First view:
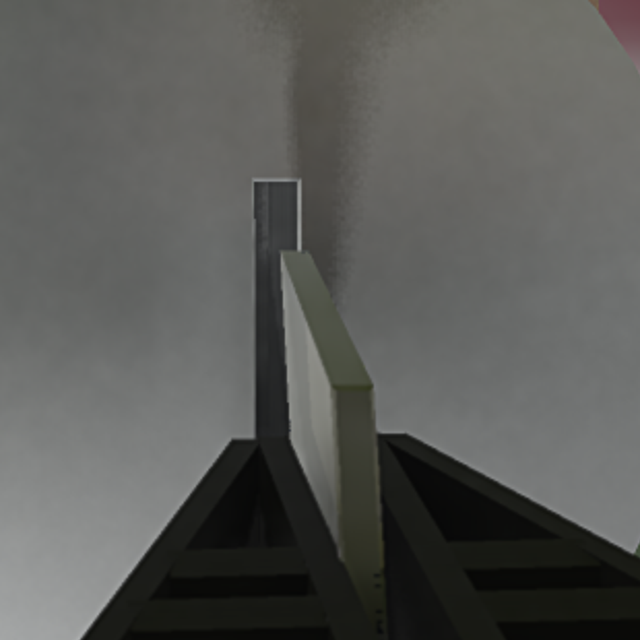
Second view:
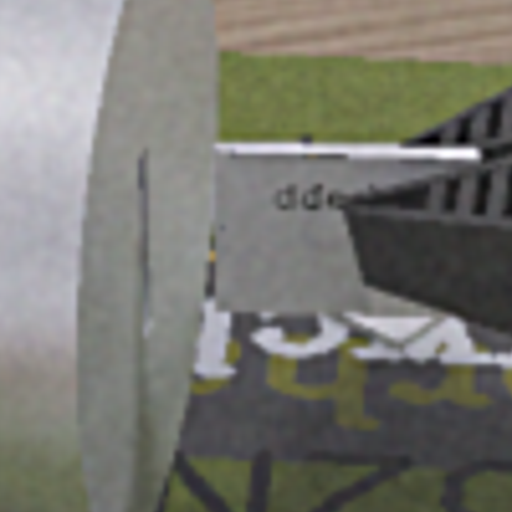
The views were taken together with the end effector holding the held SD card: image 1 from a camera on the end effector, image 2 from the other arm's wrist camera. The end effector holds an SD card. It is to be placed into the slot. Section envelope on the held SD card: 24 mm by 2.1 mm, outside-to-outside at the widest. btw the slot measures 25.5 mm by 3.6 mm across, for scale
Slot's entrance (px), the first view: (276, 331)
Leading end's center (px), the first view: (302, 404)
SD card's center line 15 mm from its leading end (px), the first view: (325, 485)
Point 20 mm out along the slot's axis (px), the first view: (337, 414)
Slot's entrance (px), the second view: (145, 244)
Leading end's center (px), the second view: (214, 229)
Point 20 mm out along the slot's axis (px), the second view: (302, 259)
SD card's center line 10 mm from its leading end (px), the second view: (295, 231)
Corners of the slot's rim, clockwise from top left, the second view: (145, 148), (151, 321), (144, 336), (139, 162)
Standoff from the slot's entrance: 9 mm
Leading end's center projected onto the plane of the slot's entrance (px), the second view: (144, 223)
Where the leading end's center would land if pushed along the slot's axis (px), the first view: (278, 368)
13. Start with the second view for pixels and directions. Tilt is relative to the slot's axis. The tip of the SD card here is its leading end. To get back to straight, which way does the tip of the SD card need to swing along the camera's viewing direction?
Away from the camera
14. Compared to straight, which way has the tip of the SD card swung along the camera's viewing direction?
Toward the camera
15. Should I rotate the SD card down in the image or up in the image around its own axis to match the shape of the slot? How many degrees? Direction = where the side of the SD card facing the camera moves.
3 deg up
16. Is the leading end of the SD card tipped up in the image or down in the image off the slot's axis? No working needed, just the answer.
Down
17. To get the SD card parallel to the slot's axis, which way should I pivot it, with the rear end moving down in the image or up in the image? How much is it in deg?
4 deg down
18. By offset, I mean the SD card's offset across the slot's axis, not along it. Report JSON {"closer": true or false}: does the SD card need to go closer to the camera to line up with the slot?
{"closer": false}
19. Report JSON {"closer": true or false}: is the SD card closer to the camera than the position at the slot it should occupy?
{"closer": true}
